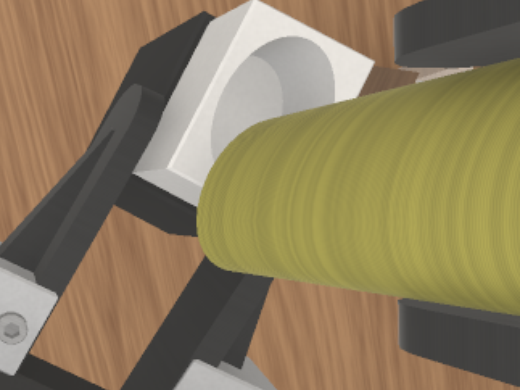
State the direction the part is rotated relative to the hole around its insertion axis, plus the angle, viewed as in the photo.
clockwise, 3°
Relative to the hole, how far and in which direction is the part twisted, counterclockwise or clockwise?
It's twisted 3° clockwise.
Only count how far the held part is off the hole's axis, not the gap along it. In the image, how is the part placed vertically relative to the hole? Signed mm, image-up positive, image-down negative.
-11.0 mm
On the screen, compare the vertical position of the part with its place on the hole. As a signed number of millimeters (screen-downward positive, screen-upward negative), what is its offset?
+11.0 mm
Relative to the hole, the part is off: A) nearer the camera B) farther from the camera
A
